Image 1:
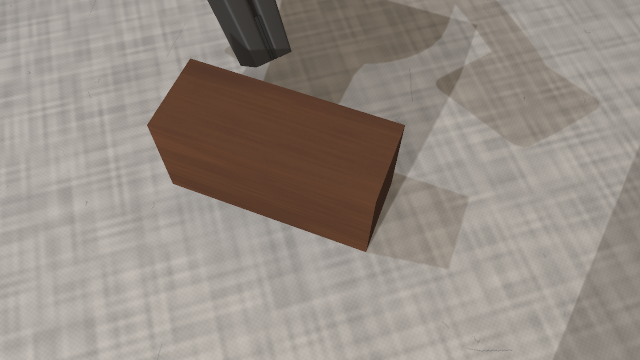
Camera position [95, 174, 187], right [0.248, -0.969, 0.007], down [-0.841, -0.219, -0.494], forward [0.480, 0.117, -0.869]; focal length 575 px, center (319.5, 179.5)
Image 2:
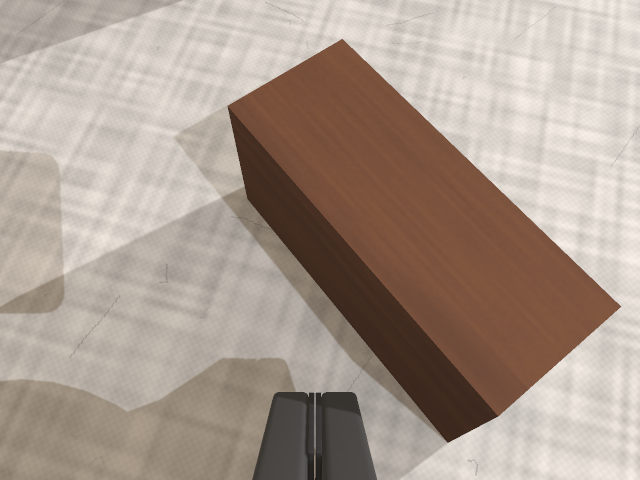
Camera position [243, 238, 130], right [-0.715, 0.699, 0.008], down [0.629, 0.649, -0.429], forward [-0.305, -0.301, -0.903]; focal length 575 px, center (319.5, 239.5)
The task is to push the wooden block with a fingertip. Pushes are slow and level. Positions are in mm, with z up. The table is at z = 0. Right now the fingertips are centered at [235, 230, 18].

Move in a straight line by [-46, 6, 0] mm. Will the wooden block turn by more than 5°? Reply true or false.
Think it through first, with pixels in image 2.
The push goes from [314, 447] to [493, 302].
In image 2, it goes mostly right.
The center of mass is at [395, 241].
The push's line passes below the center of mass.
Pushing right, below the center of mass, turns it counterclockwise.
Answer: true
